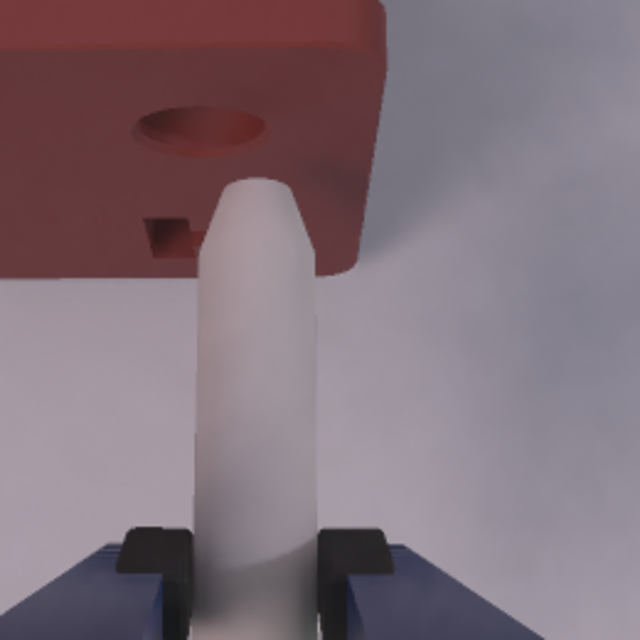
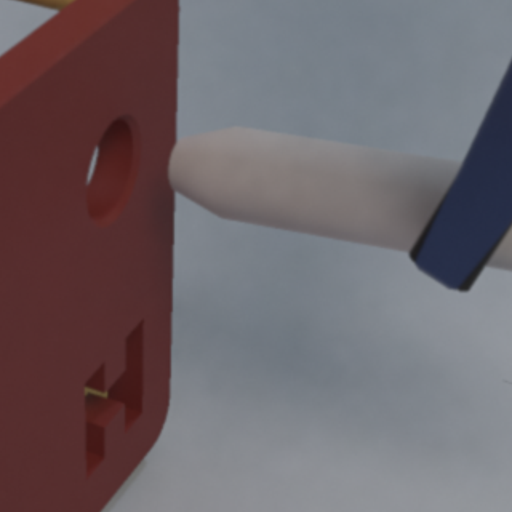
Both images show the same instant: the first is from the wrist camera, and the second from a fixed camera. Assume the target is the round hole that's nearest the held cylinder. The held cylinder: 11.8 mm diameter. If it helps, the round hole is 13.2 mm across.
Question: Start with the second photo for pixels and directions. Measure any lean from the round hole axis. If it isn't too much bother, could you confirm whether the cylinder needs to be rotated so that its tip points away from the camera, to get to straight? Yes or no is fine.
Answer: No
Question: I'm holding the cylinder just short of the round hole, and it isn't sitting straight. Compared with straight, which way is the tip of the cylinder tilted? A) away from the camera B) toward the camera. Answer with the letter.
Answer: A
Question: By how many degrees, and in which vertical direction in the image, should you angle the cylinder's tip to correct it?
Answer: 5° up
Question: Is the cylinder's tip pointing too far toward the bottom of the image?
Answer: Yes
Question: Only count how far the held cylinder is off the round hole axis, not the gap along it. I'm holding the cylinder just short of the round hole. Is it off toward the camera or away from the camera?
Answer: It's off away from the camera.
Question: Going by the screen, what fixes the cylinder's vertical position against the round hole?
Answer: Bring it lower
